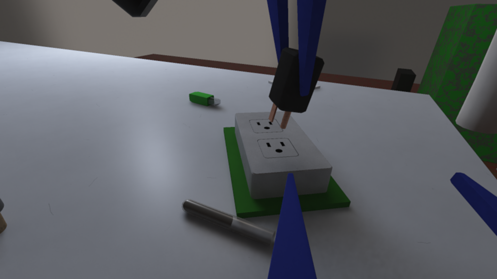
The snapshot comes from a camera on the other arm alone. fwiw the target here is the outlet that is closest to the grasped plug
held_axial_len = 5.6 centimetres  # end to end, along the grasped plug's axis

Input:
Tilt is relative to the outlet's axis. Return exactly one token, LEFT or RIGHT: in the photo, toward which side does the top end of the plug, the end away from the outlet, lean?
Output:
RIGHT
